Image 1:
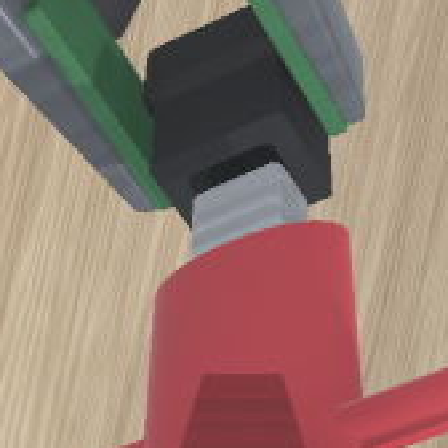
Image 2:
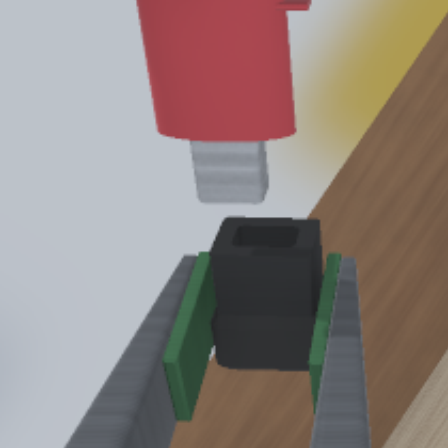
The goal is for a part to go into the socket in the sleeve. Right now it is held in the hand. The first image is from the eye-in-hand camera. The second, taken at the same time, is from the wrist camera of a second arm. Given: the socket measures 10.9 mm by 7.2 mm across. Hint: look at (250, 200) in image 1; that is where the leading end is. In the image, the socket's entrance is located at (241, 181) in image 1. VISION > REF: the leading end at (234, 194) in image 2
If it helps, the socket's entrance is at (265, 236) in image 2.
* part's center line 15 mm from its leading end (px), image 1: (249, 298)
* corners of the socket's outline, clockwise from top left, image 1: (183, 177), (270, 140), (299, 186), (214, 221)
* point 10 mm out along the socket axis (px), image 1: (241, 239)
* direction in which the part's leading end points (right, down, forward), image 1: [0.01, -0.65, 0.76]
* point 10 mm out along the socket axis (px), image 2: (260, 183)
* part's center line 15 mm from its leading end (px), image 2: (223, 106)
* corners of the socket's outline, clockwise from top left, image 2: (238, 225), (300, 226), (294, 247), (229, 246)
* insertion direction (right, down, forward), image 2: [-0.01, 0.82, 0.58]
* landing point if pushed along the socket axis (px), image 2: (241, 248)
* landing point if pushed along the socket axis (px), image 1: (250, 142)
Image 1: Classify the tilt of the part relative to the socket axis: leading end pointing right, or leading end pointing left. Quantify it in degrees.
0 degrees
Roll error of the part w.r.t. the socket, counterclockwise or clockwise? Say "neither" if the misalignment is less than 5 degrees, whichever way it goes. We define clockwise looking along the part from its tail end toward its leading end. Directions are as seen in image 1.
neither
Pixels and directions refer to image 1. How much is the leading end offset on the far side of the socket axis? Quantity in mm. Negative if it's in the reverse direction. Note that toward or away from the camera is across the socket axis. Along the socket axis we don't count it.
-5.4
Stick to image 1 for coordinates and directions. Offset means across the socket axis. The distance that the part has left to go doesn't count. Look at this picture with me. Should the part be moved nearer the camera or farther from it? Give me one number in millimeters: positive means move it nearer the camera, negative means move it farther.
-5.4 mm
